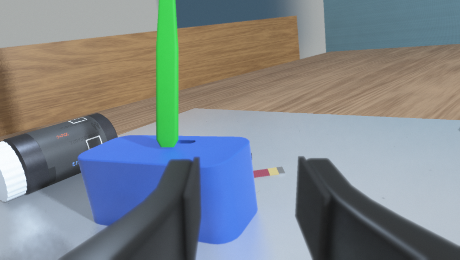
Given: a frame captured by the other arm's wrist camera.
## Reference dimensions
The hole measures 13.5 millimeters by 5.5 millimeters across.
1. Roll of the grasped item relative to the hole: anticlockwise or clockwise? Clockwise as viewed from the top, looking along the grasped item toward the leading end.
anticlockwise

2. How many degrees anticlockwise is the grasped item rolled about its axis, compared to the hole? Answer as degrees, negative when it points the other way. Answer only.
22

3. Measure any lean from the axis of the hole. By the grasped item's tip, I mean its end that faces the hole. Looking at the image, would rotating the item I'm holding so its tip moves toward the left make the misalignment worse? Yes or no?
Yes

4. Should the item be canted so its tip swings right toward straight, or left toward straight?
Right

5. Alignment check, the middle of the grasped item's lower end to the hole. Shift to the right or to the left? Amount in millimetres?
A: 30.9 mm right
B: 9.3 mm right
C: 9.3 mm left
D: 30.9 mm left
B

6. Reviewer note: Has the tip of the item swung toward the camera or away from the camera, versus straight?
The tip has swung 13° toward the camera.

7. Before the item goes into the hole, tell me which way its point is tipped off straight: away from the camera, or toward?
Toward

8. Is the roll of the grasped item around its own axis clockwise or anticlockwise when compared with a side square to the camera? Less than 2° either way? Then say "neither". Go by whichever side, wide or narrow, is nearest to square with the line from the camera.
clockwise

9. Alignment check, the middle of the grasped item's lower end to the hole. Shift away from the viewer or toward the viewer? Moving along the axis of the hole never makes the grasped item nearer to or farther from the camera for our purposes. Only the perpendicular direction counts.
away

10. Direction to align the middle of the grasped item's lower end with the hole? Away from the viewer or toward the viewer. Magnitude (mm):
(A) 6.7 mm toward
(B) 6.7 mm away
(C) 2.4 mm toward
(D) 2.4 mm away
B
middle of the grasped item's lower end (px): [167, 147]
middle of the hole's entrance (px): [184, 141]
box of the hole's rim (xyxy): [173, 139, 195, 143]
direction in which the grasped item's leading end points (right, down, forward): [0.00, 1.00, 0.02]

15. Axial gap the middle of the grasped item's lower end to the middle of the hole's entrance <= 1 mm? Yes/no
yes
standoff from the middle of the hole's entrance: 0.7 mm
